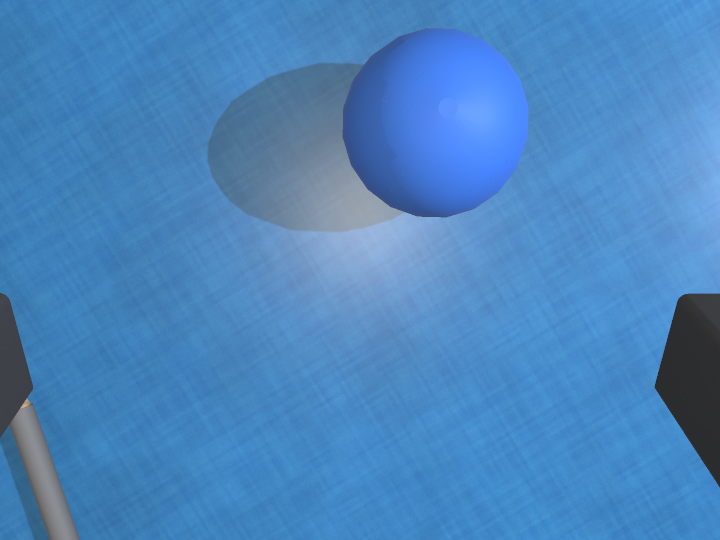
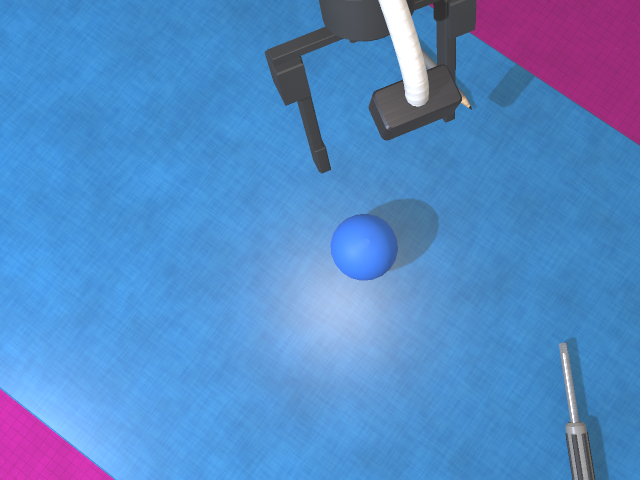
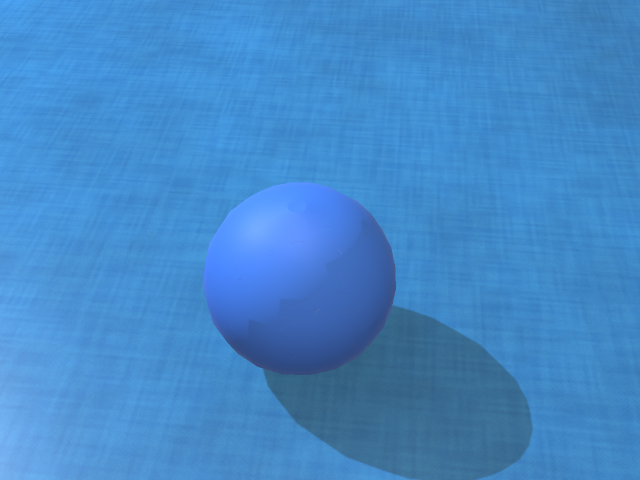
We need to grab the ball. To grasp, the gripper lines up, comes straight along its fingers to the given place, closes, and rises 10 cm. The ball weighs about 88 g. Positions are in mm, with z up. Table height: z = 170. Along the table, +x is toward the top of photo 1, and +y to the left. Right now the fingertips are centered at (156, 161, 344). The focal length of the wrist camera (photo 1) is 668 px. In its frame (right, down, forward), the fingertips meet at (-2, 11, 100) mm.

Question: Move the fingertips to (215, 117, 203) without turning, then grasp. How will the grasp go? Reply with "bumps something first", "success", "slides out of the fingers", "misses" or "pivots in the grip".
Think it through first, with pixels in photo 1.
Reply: Open fingertips: (336, 116) and (603, 118)
Their height above the table: 33 mm
Way in: clear.
The fingers overlap it by 34 mm from their tips.
Width at the pads: 64 mm
Once gripped, the pads press on it head-on.
Weight: about 88 g
Center of mass: (434, 125)
The pads can hold that.
Answer: success
